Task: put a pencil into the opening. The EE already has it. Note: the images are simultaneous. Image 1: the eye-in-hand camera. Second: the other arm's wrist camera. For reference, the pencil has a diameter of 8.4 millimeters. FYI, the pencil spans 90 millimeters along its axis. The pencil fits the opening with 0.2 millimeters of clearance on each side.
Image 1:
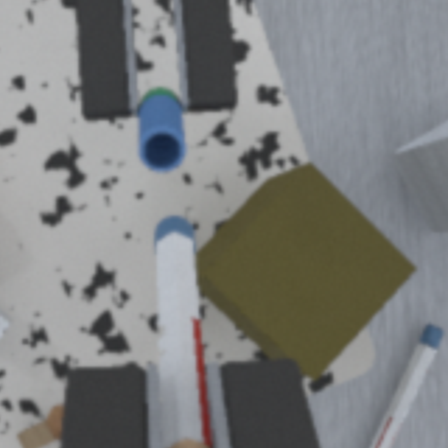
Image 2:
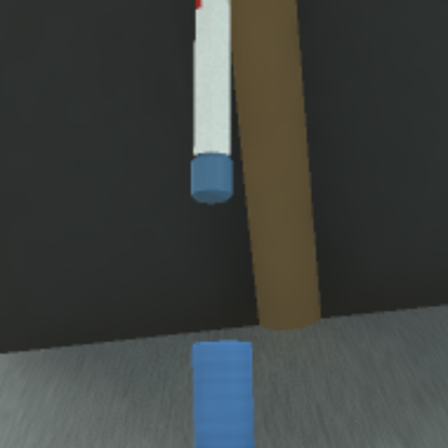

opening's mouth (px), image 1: [162, 150]
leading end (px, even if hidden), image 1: [174, 231]
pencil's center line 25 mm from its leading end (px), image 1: [177, 287]
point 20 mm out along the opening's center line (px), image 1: [163, 182]
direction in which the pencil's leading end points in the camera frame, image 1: [-0.12, -0.40, 0.91]
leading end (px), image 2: [211, 199]
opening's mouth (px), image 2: [221, 343]
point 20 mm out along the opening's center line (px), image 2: [220, 239]
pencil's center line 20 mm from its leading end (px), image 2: [211, 106]
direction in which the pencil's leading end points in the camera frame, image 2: [0.02, 1.00, -0.09]
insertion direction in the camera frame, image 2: [0.03, 1.00, -0.08]
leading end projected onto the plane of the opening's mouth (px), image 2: [213, 346]
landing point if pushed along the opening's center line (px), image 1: [170, 179]
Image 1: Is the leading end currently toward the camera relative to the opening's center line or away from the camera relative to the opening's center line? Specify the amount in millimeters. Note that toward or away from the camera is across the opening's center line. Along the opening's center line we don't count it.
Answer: away, 7.4 mm
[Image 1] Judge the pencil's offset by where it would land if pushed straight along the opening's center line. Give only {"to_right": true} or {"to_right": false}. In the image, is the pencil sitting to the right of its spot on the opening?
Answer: {"to_right": true}
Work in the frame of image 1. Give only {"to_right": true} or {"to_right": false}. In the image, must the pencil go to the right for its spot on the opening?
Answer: {"to_right": false}
